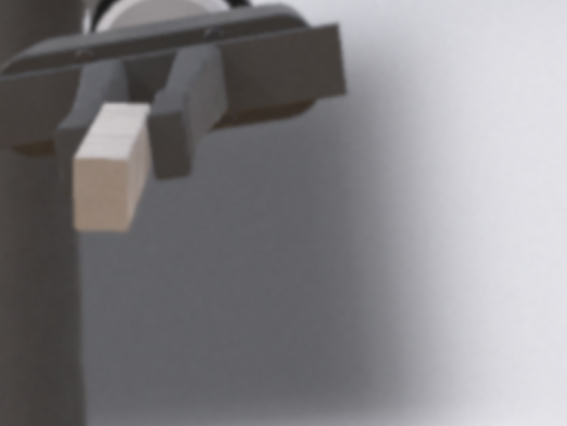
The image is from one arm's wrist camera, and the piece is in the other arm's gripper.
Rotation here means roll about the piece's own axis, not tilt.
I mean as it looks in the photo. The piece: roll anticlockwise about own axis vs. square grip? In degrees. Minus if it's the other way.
-9

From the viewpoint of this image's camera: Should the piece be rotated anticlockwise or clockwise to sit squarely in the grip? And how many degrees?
anticlockwise, 9°

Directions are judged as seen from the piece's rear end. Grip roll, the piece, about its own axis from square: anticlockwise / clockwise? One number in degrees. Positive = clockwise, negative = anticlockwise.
-9

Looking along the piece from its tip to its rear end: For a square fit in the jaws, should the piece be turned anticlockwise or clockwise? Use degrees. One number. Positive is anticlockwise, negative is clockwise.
9
